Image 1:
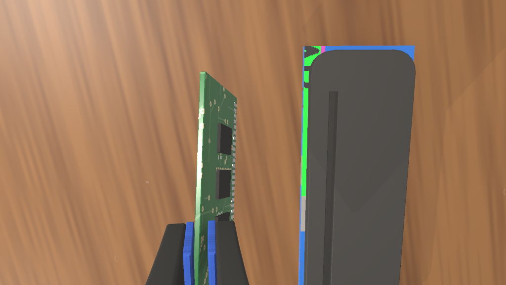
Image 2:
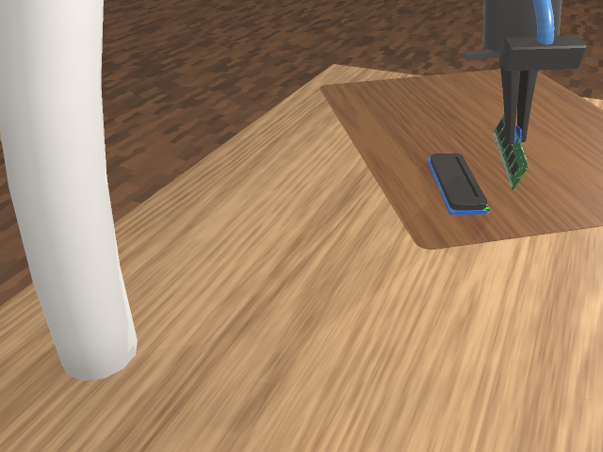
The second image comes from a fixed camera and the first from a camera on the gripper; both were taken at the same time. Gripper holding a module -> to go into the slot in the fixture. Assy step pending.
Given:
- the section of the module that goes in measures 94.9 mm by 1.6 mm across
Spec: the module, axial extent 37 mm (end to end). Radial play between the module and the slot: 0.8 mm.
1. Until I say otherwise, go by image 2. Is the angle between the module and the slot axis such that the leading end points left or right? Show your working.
Leading end at x=502, y=160
30 mm back along its center line: x=514, y=140
If it were straight, that would be at x=507, y=136
The difference has a component of 7.8 px right
At about 0.96 px/mm, that's 7.8 / 0.96 = 8.1 mm
Its tail end leans asin(8.1 / 30) = 16° that way, so its leading end points left
Final answer: left
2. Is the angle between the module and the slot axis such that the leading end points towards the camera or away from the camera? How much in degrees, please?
11° away
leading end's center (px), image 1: x=231, y=228
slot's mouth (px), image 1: x=329, y=211
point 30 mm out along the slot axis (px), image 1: x=348, y=244
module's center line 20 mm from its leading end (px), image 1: x=215, y=238
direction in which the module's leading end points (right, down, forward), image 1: [0.19, 0.08, 0.98]
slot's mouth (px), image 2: x=465, y=175
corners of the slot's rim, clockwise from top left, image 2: x=454, y=156, x=457, y=156, x=478, y=196, x=475, y=196
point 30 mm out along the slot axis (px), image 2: x=469, y=151
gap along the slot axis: 18.6 mm
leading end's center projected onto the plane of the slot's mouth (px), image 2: x=499, y=174
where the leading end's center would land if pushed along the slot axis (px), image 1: x=234, y=209
